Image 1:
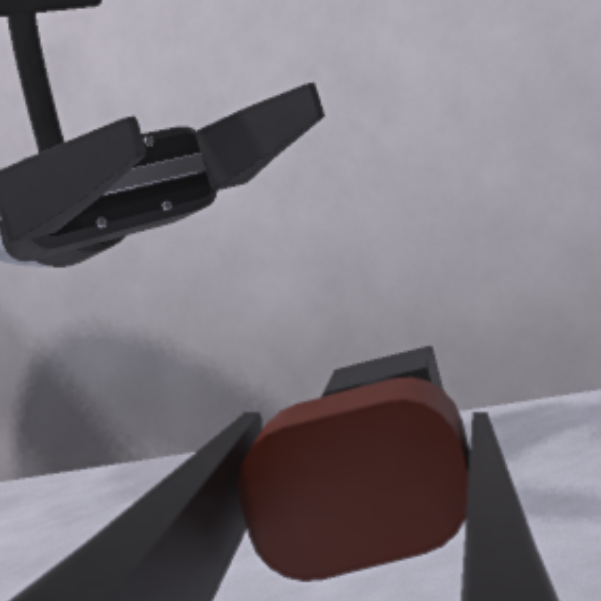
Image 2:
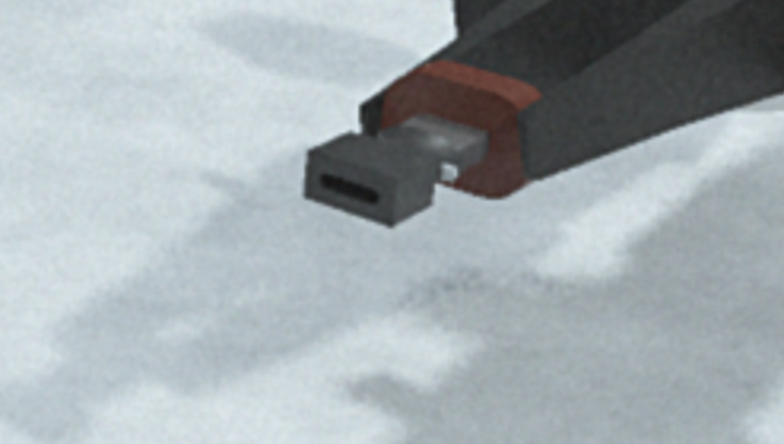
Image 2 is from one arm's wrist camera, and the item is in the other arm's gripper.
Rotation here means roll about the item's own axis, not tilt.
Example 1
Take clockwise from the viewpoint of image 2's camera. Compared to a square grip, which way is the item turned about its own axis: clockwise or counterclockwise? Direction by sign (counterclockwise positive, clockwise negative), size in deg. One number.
-14

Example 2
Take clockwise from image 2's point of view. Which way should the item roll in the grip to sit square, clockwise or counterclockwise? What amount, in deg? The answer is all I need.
14° counterclockwise

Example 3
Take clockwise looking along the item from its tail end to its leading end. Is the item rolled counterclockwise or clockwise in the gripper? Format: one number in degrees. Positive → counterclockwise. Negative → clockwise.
14

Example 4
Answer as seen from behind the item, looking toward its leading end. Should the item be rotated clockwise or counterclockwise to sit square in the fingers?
Clockwise
